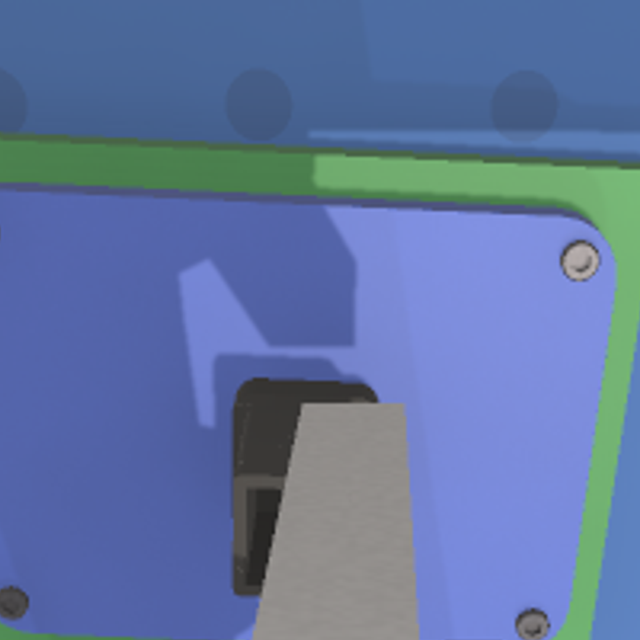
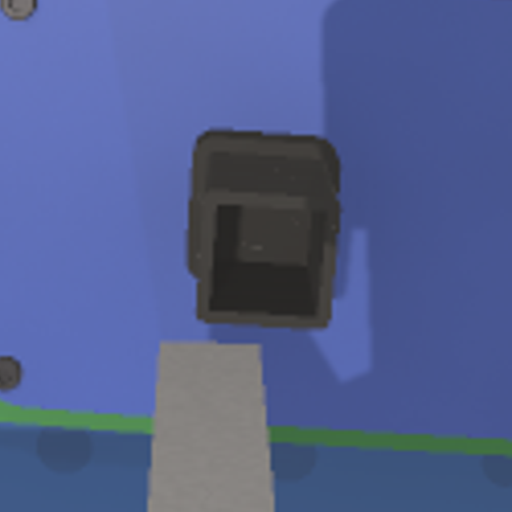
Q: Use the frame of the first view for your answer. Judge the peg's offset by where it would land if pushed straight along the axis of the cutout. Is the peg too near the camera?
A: Yes

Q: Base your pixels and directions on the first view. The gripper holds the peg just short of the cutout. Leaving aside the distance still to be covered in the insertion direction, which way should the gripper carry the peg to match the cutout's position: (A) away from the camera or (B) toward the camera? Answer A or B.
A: A

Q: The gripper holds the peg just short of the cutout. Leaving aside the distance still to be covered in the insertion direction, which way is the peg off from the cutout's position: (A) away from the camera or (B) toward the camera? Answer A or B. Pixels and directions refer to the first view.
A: B

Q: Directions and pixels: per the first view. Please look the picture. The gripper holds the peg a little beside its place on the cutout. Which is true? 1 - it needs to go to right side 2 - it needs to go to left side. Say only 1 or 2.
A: 2

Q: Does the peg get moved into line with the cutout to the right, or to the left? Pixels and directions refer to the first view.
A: left

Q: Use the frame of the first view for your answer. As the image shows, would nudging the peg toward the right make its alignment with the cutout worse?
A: Yes

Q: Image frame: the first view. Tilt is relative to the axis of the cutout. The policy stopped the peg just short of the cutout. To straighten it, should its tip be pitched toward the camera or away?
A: Its tip should be pitched toward the camera.

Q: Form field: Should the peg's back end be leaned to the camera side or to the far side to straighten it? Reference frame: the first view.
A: The back end should be leaned 4.8° to the far side.

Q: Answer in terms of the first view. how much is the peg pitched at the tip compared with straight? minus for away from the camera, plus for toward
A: -4.8°
